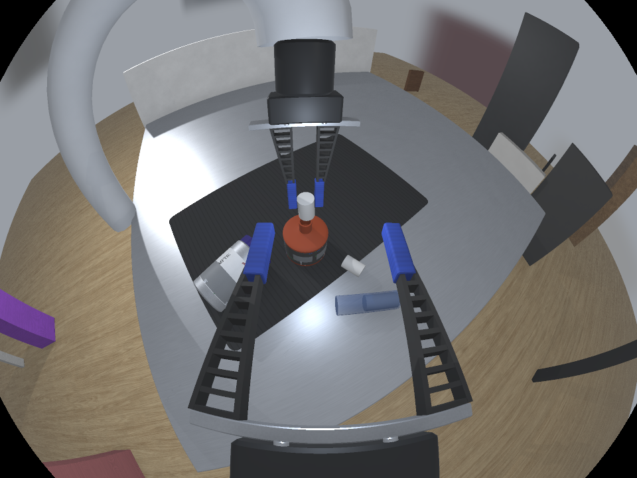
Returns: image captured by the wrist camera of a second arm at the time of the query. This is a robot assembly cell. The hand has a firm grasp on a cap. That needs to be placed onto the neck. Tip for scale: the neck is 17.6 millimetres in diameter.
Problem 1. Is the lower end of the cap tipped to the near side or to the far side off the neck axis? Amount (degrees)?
far side, 1°
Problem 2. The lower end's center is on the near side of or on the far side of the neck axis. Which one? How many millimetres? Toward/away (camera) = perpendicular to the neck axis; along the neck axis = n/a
far side, 2.4 mm
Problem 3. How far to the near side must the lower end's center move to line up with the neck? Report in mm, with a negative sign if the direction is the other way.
2.4
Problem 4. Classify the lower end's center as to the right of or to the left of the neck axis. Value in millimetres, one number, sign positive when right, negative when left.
1.8
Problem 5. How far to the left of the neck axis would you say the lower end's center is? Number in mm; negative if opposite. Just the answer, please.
-1.8
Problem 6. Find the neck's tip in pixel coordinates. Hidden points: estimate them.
(305, 221)
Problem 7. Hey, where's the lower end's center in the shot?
(306, 214)
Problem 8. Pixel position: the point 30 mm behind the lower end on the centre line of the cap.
(305, 199)
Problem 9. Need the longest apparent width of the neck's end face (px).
13 px
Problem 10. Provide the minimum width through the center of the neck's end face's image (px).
11 px
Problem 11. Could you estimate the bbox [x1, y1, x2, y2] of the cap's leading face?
[298, 208, 314, 221]
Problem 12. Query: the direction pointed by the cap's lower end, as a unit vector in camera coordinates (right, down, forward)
[0.00, 0.51, 0.86]
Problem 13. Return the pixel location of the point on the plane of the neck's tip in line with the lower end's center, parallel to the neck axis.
(306, 219)
